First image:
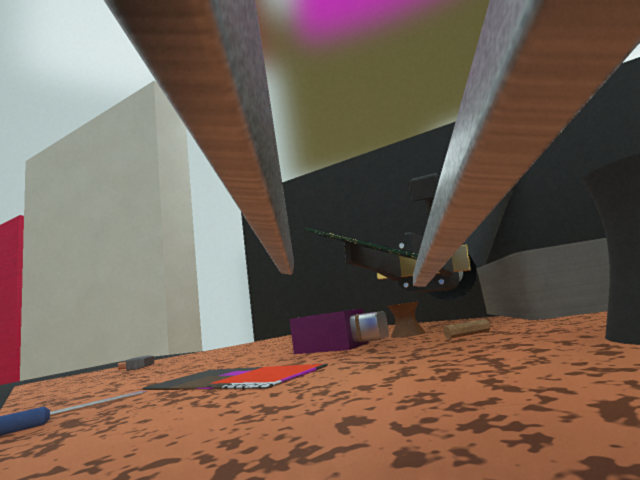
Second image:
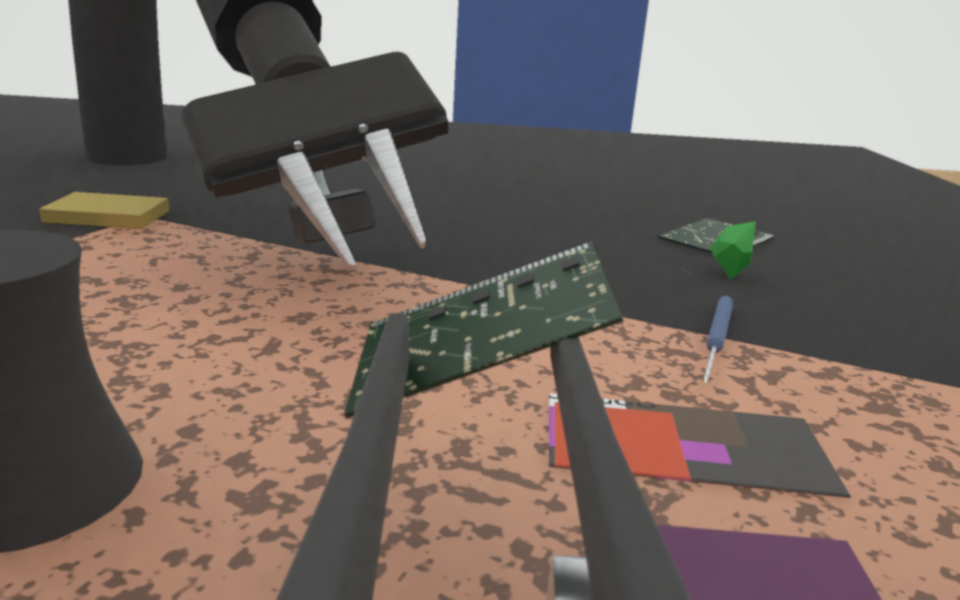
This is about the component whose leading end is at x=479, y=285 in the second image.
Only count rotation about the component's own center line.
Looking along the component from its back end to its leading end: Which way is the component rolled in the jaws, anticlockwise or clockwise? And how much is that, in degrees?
Anticlockwise, 21°

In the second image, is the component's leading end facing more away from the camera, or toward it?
Away

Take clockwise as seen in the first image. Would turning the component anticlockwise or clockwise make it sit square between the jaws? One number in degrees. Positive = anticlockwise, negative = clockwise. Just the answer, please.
21

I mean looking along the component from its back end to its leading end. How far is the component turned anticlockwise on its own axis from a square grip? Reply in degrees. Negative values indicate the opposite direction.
21

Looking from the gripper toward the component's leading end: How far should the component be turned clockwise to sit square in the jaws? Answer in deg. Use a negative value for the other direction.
21

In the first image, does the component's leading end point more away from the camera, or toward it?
Toward
